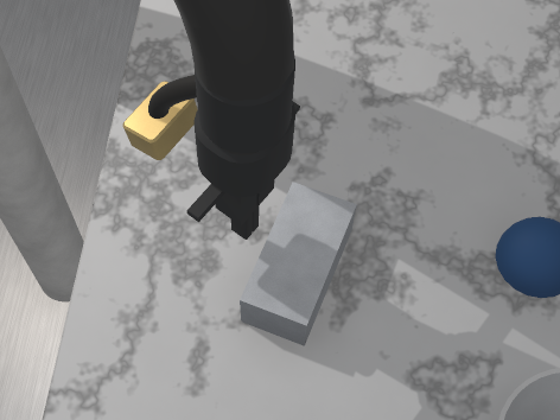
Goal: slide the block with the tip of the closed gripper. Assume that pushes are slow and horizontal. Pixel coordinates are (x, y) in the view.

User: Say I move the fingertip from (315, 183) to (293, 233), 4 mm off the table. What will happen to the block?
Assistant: It slides, and turns counterclockwise by about 5° (seen from above).

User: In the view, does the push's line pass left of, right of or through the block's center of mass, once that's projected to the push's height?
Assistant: Left of it

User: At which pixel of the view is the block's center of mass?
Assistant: (298, 263)

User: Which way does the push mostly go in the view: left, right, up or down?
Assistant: down
